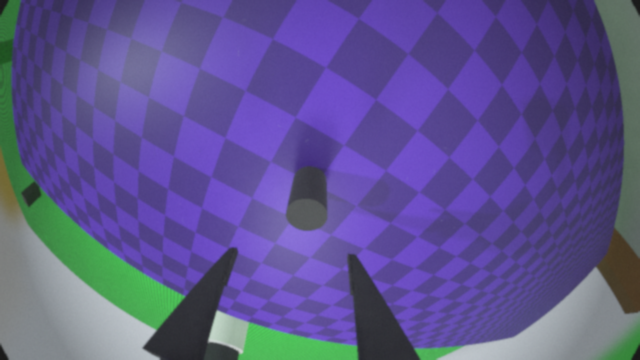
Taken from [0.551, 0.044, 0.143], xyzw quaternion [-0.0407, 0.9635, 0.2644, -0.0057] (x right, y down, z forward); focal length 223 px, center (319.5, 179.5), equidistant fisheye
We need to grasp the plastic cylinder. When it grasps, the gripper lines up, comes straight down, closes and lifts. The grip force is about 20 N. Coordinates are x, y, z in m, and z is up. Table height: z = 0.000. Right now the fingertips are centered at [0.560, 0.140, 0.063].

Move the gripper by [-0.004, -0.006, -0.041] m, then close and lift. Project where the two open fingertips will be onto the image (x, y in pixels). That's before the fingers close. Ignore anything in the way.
[259, 200] and [349, 204]

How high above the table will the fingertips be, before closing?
0.022 m

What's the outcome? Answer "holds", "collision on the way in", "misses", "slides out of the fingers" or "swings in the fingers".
holds

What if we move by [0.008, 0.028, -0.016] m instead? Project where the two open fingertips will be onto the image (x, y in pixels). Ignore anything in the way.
[239, 257] and [327, 263]

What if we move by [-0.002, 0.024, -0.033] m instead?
[257, 238] and [340, 242]

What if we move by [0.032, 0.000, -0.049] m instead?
[217, 196] and [297, 200]

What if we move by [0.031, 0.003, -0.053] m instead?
[220, 196] and [298, 200]
